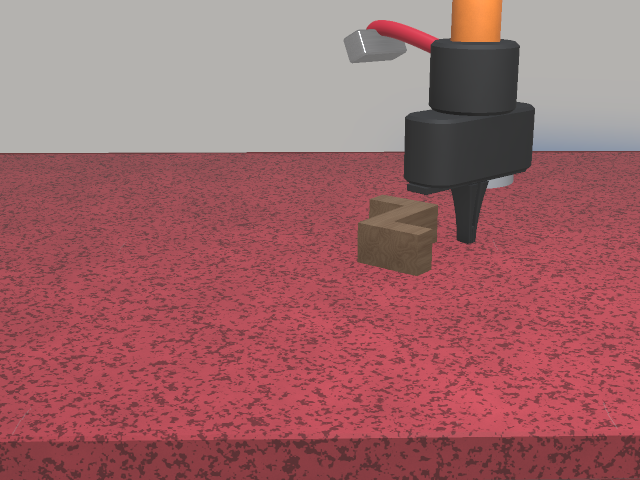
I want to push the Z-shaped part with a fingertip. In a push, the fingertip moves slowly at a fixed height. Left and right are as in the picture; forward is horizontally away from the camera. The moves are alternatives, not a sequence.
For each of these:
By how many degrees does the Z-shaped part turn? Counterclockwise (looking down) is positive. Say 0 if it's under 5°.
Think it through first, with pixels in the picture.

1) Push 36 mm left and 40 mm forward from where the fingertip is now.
Center of mass: (398, 232)
Path: (465, 241) to (419, 228)
Looking along the push, its line passes 45 mm right of the center of mass.
Pushing on the right turns it counterclockwise.
Answer: 22

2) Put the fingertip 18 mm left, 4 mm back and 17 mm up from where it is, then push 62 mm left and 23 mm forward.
Center of mass: (398, 232)
Path: (445, 224) to (371, 216)
Looking along the push, its line passes 12 mm right of the center of mass.
Pushing on the right turns it counterclockwise.
Answer: 45

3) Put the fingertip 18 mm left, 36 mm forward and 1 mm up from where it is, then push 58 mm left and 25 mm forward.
Center of mass: (398, 232)
Path: (440, 229) to (374, 221)
Looking along the push, its line passes 51 mm right of the center of mass.
Pushing on the right turns it counterclockwise.
Answer: 11

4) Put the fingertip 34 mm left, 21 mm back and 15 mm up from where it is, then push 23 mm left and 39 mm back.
Center of mass: (398, 232)
Path: (430, 230) to (406, 244)
Looking along the push, its line passes 30 mm left of the center of mass.
Pushing on the left turns it clockwise.
Answer: -15

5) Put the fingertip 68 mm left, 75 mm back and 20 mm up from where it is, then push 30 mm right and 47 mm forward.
Center of mass: (398, 232)
Path: (393, 244) to (426, 228)
Looking along the push, its line passes 32 mm right of the center of mass.
Pushing on the right turns it counterclockwise.
Answer: 20

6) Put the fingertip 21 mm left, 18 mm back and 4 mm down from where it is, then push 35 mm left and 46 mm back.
Center of mass: (398, 232)
Path: (444, 252) to (407, 269)
Looking along the push, its line passes 39 mm left of the center of mass.
Pushing on the left turns it clockwise.
Answer: -20
